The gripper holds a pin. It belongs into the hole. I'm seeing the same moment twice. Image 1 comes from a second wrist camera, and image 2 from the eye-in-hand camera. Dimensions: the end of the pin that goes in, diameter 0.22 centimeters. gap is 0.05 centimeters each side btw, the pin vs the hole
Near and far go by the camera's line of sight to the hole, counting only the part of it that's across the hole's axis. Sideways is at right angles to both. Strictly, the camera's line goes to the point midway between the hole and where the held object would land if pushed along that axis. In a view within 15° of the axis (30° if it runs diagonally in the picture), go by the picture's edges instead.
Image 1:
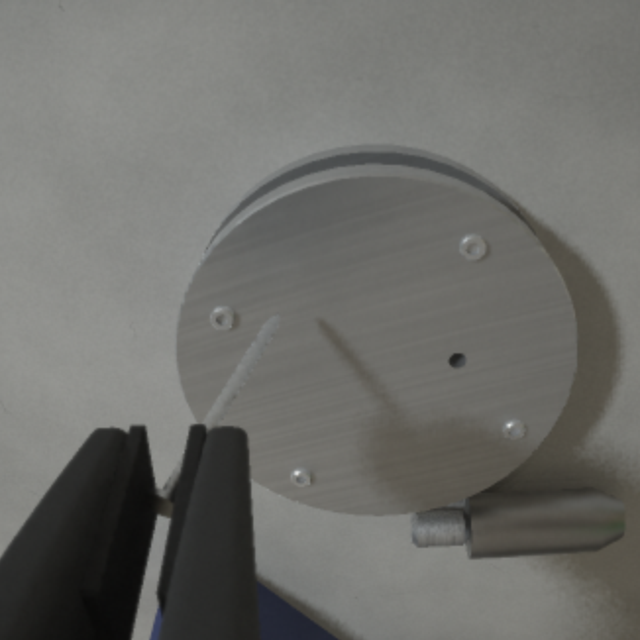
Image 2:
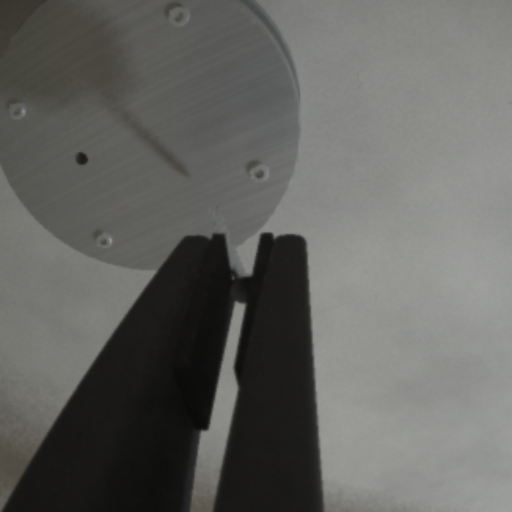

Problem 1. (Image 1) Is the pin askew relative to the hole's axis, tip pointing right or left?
Right

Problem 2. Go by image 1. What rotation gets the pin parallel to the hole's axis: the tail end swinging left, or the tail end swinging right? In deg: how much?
Right, 17°

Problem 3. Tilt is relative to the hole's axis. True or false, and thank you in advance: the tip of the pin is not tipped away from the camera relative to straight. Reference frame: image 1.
True

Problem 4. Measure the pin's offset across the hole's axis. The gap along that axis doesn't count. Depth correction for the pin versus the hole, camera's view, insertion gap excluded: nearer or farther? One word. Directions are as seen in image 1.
farther

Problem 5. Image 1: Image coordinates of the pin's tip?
x=279, y=313

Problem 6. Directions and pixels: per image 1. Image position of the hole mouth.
x=457, y=360

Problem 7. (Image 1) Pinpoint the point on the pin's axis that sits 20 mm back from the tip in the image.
x=227, y=396

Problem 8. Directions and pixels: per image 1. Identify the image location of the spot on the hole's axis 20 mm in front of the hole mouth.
x=472, y=430

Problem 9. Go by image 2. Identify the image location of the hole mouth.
x=81, y=158

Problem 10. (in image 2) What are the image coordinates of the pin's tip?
x=212, y=205

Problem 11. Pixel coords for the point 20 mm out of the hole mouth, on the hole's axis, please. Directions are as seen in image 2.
x=49, y=202

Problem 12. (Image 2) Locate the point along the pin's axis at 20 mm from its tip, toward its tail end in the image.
x=225, y=239

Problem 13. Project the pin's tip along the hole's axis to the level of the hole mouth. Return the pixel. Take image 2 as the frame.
x=216, y=191

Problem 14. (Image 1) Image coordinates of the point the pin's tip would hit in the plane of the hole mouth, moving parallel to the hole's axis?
x=283, y=295

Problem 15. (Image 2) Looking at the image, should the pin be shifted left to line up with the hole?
Yes

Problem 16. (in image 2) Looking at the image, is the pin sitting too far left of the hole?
No
